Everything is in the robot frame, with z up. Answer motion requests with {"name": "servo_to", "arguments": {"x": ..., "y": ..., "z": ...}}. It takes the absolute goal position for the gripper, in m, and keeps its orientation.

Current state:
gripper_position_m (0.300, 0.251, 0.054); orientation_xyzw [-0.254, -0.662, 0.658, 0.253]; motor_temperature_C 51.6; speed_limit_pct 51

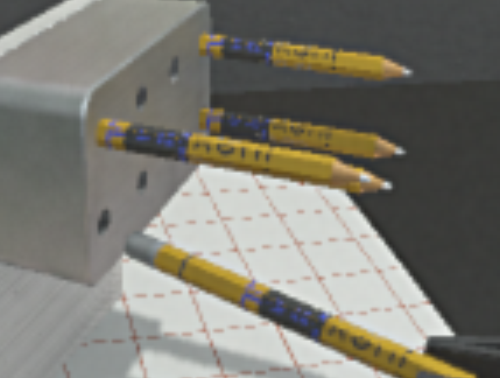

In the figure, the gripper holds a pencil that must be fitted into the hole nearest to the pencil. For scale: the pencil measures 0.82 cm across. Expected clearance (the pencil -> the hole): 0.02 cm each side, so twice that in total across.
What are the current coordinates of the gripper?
(0.300, 0.251, 0.054)
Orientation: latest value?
[-0.254, -0.662, 0.658, 0.253]
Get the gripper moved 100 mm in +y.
{"name": "servo_to", "arguments": {"x": 0.300, "y": 0.351, "z": 0.054}}
